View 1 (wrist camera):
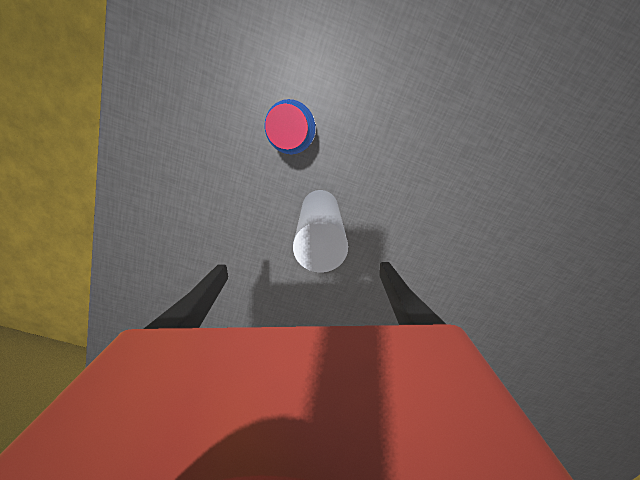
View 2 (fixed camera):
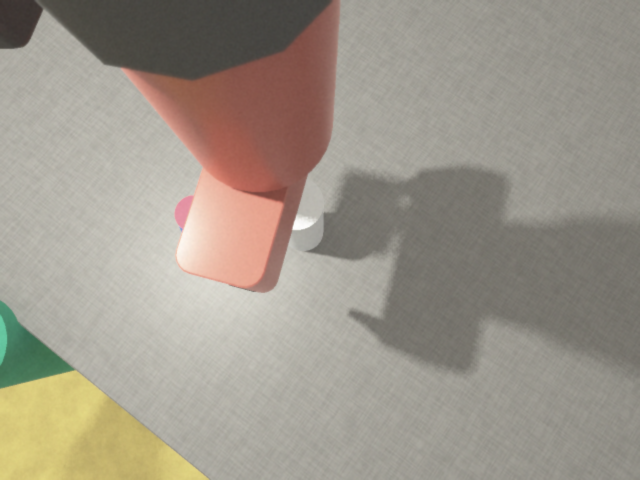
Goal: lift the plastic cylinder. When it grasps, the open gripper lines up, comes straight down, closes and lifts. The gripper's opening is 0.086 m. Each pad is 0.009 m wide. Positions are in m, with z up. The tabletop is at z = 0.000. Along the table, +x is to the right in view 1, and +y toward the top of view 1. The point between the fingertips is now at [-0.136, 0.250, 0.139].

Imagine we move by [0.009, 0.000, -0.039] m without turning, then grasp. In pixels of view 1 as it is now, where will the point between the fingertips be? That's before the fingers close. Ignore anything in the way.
[318, 242]

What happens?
It's held firmly, and lifts cleanly.

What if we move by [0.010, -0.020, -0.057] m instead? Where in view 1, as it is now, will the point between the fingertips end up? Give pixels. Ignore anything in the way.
[320, 257]

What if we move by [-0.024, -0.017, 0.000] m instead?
[263, 295]

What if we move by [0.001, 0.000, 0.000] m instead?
[305, 270]

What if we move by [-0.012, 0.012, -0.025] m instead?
[286, 235]
